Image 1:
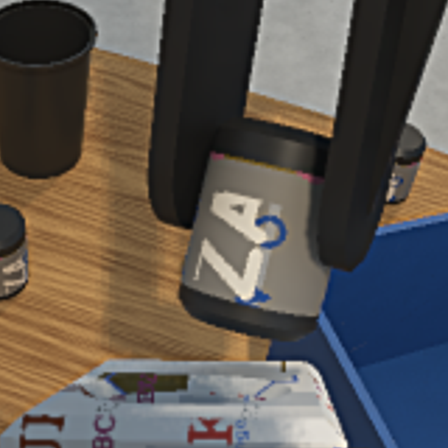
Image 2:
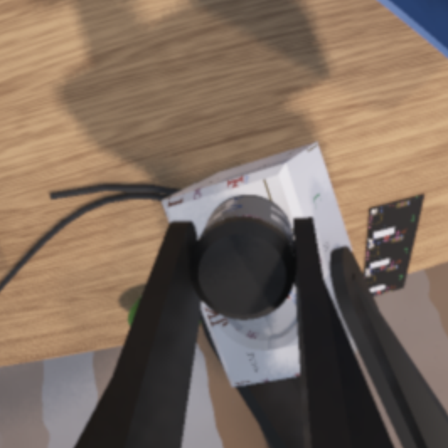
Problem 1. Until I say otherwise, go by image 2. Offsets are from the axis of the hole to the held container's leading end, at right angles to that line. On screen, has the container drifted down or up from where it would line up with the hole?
Up
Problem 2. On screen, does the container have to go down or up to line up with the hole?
Down
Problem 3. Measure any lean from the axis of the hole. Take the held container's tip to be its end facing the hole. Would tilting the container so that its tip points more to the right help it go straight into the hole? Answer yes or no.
yes
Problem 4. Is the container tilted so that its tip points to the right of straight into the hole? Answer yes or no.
no
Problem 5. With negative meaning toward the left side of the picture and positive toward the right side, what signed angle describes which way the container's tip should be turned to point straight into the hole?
+13.8°
